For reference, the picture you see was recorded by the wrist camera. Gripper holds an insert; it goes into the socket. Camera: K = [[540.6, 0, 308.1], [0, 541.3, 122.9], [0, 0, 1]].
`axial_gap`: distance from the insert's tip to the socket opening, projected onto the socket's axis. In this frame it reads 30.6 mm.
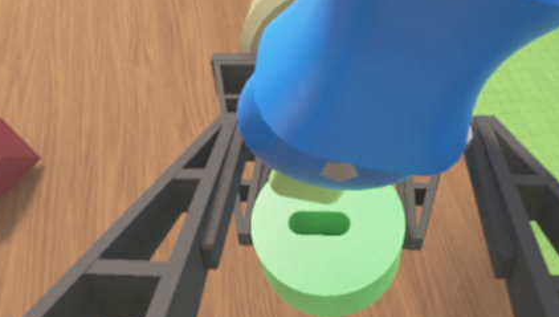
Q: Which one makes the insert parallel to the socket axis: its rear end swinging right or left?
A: Left
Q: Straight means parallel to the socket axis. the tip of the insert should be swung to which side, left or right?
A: right
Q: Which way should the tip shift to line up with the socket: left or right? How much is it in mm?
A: 2.5 mm right
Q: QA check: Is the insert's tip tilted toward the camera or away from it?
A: The tip is tilted 3° away from the camera.
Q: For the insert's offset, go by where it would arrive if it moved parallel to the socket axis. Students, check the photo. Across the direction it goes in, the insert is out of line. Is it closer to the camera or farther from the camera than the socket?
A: Closer
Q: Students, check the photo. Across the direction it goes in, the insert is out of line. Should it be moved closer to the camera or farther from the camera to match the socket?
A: Farther
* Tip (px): [304, 188]
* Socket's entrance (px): [319, 223]
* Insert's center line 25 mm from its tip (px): [342, 123]
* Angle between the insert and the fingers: 73°
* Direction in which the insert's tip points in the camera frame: [-0.28, 0.55, 0.79]
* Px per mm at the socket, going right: 3.8
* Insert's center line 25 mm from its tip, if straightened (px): [294, 117]
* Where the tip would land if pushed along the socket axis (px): [312, 247]
